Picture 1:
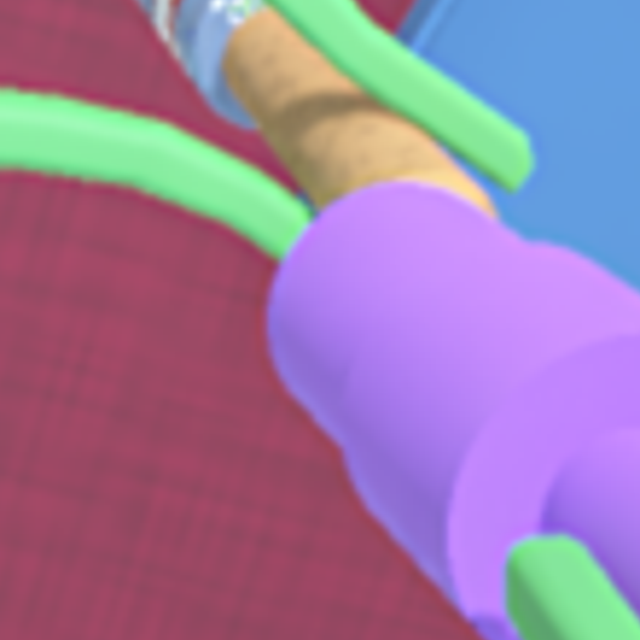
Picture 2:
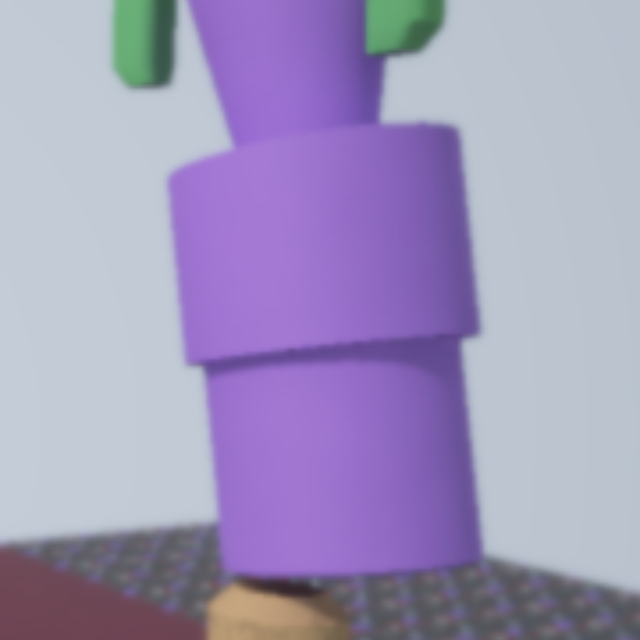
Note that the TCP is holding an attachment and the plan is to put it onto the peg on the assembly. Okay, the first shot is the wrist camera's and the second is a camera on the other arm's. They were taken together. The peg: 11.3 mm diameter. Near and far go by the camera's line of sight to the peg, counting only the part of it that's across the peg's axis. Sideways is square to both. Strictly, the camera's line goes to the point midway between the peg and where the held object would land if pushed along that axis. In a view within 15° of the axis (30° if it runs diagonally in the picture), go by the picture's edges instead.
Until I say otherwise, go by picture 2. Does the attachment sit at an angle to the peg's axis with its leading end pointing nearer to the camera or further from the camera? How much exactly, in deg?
5.0 degrees nearer

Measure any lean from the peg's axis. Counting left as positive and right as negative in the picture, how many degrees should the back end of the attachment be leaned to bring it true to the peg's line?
-7.4°
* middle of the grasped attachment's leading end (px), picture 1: [390, 306]
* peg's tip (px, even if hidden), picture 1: [434, 247]
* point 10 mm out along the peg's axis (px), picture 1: [472, 291]
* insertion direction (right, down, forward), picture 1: [-0.03, -0.21, 0.98]
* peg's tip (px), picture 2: [278, 587]
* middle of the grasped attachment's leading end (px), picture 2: [348, 564]
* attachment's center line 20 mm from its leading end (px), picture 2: [325, 333]
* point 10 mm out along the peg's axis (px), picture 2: [283, 473]
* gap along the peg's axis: 2.2 mm
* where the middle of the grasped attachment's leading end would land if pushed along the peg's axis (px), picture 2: [347, 589]
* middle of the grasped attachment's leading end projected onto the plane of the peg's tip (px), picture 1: [382, 297]
